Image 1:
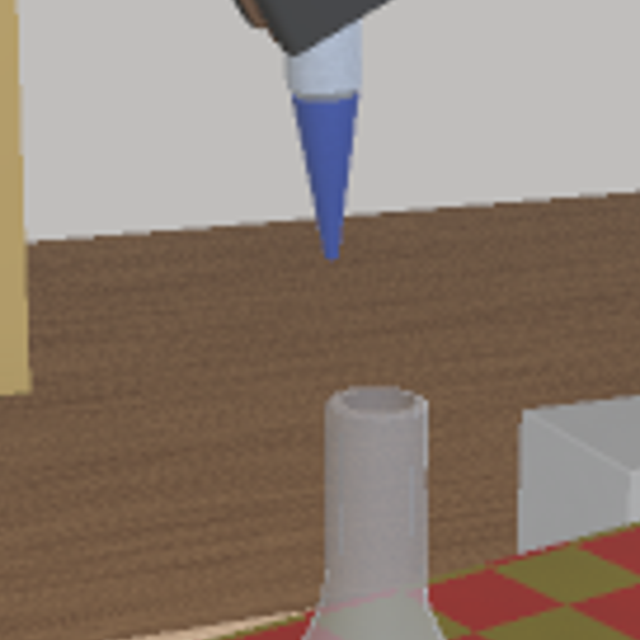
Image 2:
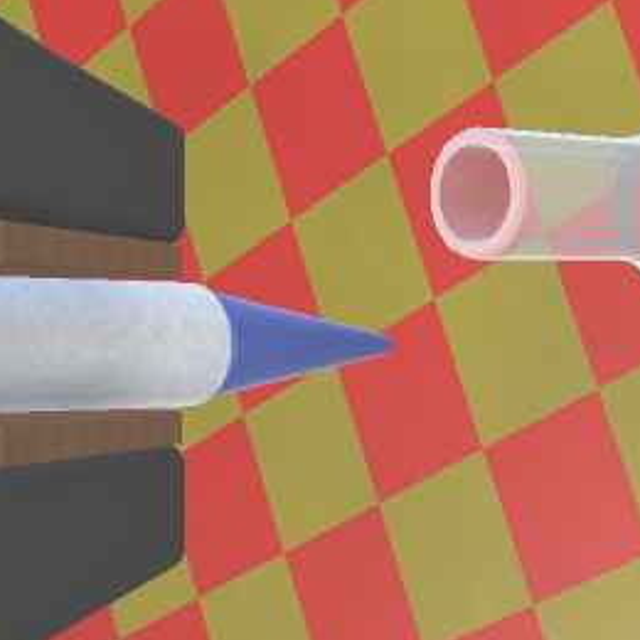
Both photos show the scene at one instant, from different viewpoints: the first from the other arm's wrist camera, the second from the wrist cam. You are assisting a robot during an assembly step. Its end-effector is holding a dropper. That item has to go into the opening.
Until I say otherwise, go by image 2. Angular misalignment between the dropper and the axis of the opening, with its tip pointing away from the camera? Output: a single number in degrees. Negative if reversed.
+3
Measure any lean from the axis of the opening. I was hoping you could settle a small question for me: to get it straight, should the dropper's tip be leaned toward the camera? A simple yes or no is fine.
Yes
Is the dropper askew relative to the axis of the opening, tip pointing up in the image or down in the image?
Down
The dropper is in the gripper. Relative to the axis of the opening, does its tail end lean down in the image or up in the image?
Up
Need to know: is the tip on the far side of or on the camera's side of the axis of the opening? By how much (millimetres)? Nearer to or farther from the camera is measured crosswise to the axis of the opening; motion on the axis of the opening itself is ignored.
Camera's side, 2.8 mm
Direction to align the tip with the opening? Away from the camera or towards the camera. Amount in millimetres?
Away, 2.8 mm
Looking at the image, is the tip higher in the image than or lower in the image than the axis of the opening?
Lower
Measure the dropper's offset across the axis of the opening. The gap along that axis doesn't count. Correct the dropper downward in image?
No
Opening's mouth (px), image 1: (378, 401)
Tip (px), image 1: (331, 258)
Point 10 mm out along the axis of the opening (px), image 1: (379, 310)
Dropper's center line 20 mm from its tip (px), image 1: (324, 79)
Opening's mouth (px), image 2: (474, 193)
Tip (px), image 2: (383, 344)
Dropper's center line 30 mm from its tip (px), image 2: (58, 344)
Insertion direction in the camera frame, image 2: [0.63, -0.03, 0.77]
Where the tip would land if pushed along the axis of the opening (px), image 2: (500, 339)
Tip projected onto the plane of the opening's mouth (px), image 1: (330, 371)
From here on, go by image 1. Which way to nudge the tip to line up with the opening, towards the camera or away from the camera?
Towards
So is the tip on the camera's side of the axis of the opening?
No
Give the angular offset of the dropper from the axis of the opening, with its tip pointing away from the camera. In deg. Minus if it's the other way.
+3
